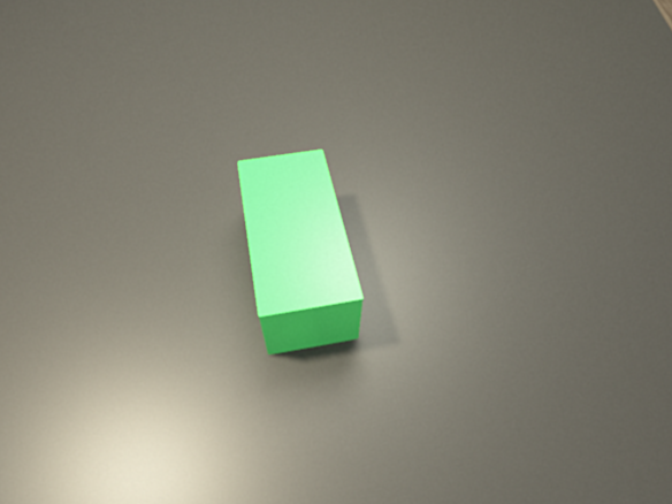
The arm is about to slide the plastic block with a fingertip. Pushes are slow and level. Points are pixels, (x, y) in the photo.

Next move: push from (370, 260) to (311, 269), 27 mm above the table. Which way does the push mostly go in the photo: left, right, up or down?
left

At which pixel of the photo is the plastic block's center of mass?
(296, 247)

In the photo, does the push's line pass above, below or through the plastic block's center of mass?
Below it

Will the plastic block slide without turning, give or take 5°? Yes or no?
No
